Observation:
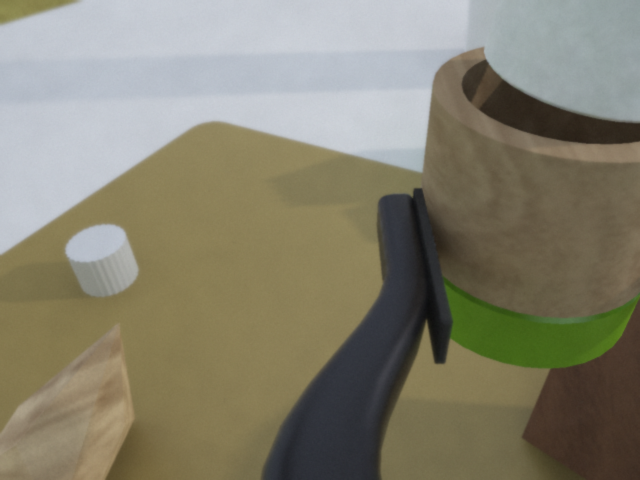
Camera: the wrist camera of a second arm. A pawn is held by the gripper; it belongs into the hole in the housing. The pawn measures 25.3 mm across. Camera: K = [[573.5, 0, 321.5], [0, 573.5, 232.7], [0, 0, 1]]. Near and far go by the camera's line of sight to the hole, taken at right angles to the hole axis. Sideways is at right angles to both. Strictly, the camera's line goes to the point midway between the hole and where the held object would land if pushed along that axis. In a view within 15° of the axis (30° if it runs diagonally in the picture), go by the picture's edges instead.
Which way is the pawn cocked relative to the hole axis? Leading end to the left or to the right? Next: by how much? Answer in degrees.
left, 7°

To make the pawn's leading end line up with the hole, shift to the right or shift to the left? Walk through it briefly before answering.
Leading end at [581, 73], hole at [568, 91]
Gap along the axis ≈ 2.7 mm
Pushed straight in, it lands at [575, 93]
Its miss has a component of 8.1 px to the right
Scale that way ≈ 8.13 px/mm
Offset = 8.1 / 8.13 = 1.0 mm
So: left
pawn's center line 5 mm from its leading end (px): [598, 35]
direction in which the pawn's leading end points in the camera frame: [-0.12, 0.75, 0.65]
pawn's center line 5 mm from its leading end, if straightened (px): [592, 35]
